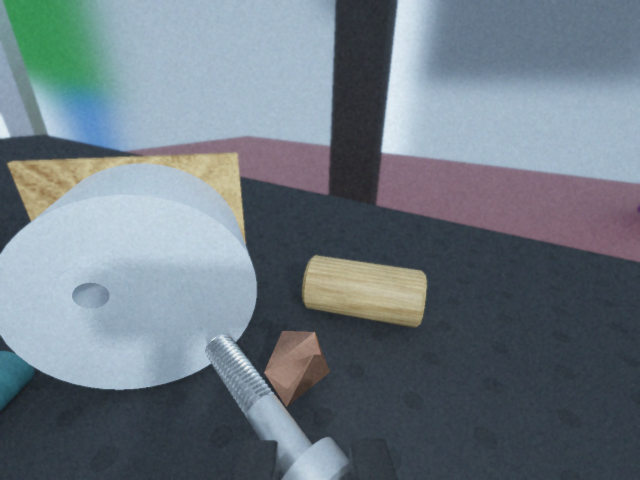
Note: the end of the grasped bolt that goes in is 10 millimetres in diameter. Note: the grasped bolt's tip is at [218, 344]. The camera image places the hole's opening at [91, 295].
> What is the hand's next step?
Tilt the grasped bolt's tail end 21° left, pivoting on its leading end. Move the grasped bolt 41.4 mm left and 3.6 mm to the near side. Then guide it straight in.
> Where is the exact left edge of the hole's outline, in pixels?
[71, 295]
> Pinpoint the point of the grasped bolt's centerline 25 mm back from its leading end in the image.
[255, 398]
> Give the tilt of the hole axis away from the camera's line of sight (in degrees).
35
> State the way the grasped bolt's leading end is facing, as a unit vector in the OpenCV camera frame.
[-0.66, -0.43, 0.62]
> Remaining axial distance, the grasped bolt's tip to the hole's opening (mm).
21.0 mm
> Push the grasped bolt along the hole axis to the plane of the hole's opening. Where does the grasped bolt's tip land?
[214, 308]
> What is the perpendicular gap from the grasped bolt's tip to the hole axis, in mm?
41.5
